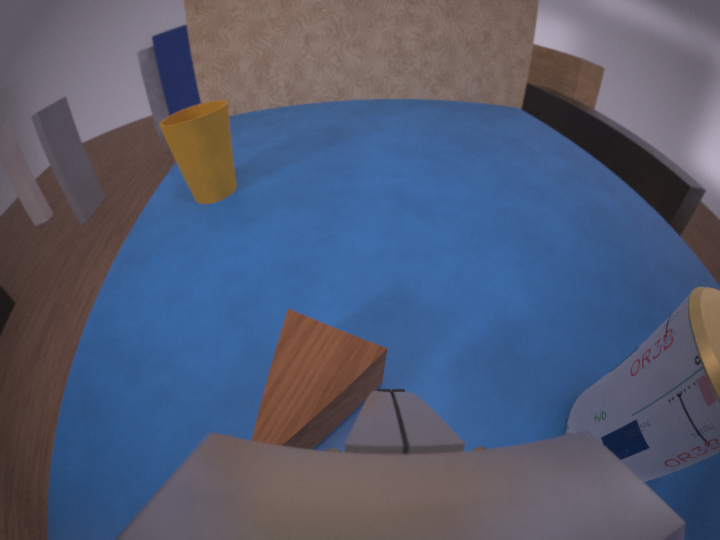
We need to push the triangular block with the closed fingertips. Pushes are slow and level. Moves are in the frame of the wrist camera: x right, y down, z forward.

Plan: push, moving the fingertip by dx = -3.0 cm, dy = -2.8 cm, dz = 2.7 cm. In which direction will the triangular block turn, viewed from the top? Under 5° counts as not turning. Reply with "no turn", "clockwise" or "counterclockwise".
counterclockwise
